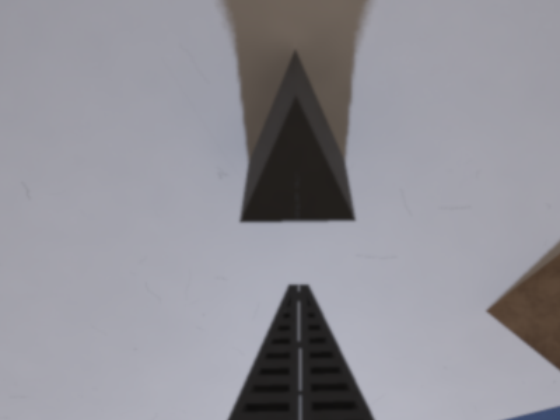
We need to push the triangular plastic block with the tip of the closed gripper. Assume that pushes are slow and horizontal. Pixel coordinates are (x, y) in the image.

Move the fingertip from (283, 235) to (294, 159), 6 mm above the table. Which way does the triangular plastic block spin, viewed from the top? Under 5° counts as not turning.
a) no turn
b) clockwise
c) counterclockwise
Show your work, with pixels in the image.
In the image, it goes mostly up.
The center of mass is at (296, 154). Projected to the push's height, it's at (296, 139).
The push's line passes through the center of mass.
Pushing up, through the center of mass, slides it with almost no turn.
Answer: a
